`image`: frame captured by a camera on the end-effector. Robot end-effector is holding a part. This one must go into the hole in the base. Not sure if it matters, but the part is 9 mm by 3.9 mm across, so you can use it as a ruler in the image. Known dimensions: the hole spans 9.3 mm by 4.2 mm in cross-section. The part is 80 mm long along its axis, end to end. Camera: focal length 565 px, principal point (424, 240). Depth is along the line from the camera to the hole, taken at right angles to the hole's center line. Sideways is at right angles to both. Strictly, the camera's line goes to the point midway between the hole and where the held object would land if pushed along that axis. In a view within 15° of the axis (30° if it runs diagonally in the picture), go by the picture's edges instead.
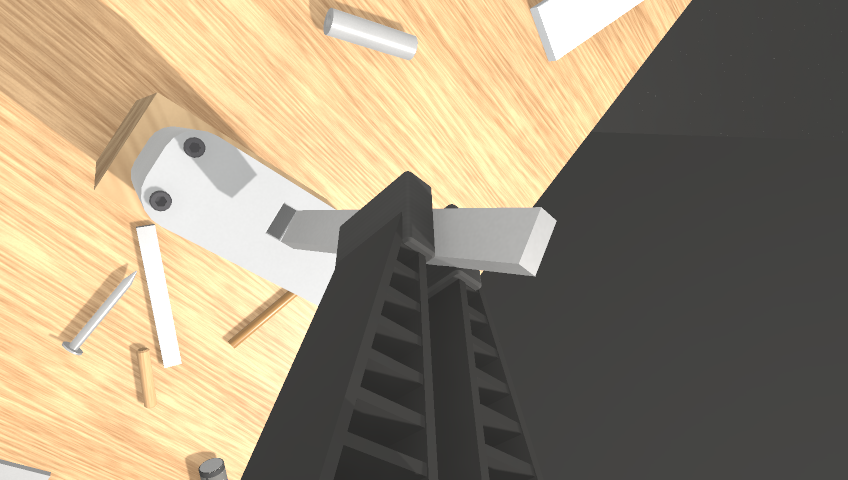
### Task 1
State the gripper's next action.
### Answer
Swing the part's back end 11 degrees down in the image and 2 degrees toward the camera, pivoting on its tip. Then guide it straight in.
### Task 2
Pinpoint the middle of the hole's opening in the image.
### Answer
(281, 221)
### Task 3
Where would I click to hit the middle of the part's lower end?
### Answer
(295, 229)
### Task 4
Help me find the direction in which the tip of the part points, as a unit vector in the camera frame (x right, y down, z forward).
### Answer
[-0.61, -0.04, 0.79]
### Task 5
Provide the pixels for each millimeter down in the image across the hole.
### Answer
3.7
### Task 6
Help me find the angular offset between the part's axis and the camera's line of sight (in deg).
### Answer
25
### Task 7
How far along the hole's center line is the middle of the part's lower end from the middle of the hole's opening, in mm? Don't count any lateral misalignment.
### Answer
12.5 mm
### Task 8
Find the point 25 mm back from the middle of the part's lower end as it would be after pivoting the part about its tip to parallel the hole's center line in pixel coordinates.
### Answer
(329, 249)
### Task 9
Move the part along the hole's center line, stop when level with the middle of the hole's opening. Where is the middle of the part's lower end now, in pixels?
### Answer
(281, 221)
